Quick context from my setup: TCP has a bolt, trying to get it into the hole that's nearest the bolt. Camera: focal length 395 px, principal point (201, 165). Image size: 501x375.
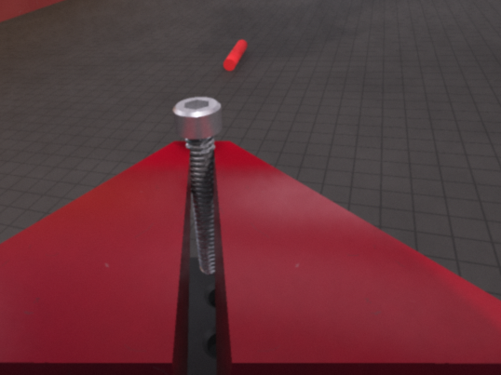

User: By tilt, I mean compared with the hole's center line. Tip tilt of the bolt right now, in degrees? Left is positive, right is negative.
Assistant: -2.2°

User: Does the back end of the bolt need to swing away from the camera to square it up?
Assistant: No

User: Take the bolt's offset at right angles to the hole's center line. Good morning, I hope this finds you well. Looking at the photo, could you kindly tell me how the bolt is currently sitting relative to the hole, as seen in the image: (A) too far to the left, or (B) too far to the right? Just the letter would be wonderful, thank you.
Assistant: A

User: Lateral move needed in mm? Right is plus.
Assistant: 2 mm

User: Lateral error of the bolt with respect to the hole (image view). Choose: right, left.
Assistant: Left
